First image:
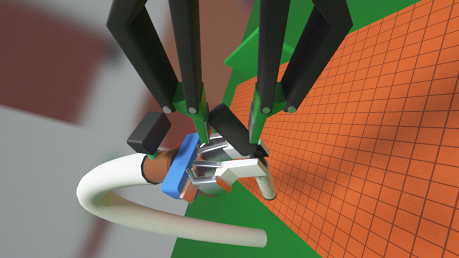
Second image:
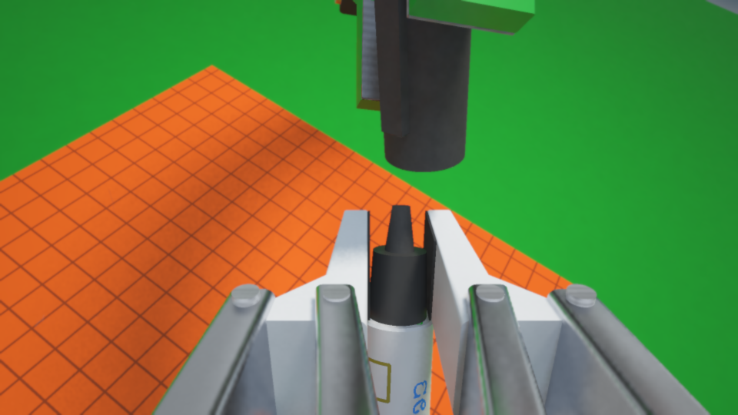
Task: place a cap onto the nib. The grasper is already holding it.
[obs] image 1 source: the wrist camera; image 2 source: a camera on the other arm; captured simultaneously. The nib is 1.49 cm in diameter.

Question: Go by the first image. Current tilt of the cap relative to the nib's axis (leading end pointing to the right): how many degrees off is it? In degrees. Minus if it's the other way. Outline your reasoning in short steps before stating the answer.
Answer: Leading end at (248,147)
30 mm back along its center line: (227,124)
If it were straight, that would be at (240,125)
The difference has a component of 12.6 px to the left
At about 1.32 px/mm, that's 12.6 / 1.32 = 9.5 mm
Its rear end leans asin(9.5 / 30) = 18° that way, so its leading end points to the right
So: 18
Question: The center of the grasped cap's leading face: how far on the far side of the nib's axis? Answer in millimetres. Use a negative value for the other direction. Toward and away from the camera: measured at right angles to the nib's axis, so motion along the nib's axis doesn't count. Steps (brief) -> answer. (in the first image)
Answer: The first image: leading end at (248,147), nib at (254,150)
The second image: leading end at (424,155), nib at (401,205)
Let g be the gap along the axis, d the offset away from the first image's camera, and s the offset to the right in the first image
s ≈ -3.5 mm
In the first image it looks 3.8 mm out along the axis: 0.56 g + 0.83 d + 0.02 s = 3.8
In the second image it looks 12.3 mm out along the axis: 0.99 g - 0.06 d + 0.1 s = 12.3
Solving: g = 12.5 mm, d = -3.8 mm
So: -3.8
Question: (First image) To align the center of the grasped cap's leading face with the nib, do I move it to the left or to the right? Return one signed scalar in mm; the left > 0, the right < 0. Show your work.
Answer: Leading end at (248,147), nib at (254,150)
Gap along the axis ≈ 12.6 mm
Pushed straight on, it lands at (251,154)
Its miss has a component of 3.8 px to the left
Scale that way ≈ 1.09 px/mm
Offset = 3.8 / 1.09 = 3.5 mm
So: -3.5
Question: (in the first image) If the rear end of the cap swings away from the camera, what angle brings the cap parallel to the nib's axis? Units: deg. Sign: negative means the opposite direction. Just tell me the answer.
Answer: -16
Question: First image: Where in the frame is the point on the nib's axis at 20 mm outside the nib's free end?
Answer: (249,137)
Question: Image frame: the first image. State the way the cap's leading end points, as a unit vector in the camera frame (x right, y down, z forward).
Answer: [0.62, 0.64, 0.45]
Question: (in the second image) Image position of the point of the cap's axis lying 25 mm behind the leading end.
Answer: (424,46)
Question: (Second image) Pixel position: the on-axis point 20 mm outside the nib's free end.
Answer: (404,123)
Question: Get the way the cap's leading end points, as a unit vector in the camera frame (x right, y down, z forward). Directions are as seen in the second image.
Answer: [0.07, 0.86, 0.51]
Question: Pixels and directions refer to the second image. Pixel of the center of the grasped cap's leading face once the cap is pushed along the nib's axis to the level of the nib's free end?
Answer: (422,207)
